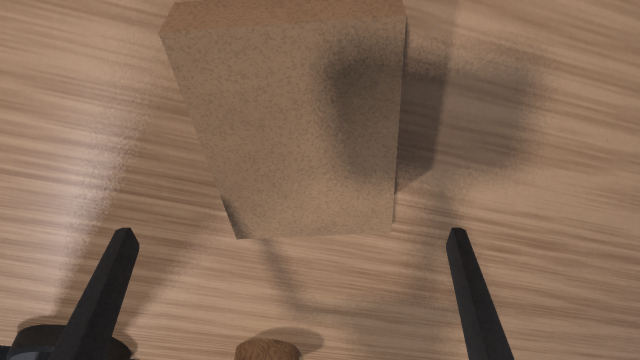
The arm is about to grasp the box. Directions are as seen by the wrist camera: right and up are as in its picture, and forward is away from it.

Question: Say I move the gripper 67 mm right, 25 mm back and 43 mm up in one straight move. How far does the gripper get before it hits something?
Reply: All the way

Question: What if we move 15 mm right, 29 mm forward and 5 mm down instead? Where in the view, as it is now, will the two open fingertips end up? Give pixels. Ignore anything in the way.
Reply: (213, 240) and (467, 240)

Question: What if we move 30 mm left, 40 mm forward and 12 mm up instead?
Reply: (101, 189) and (337, 189)
